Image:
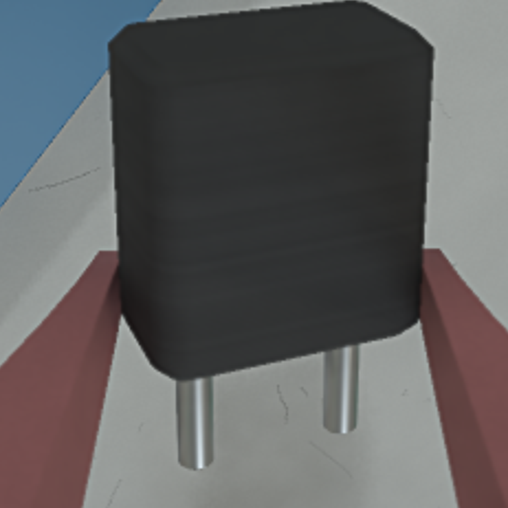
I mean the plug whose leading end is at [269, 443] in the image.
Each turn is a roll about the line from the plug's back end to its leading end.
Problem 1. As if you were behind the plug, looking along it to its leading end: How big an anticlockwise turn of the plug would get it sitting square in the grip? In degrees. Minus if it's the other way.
-22
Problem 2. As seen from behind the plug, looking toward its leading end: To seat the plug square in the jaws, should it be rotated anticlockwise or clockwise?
clockwise
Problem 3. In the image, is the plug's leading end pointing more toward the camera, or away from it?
away
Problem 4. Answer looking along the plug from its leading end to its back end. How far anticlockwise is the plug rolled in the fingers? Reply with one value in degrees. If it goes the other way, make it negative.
-22
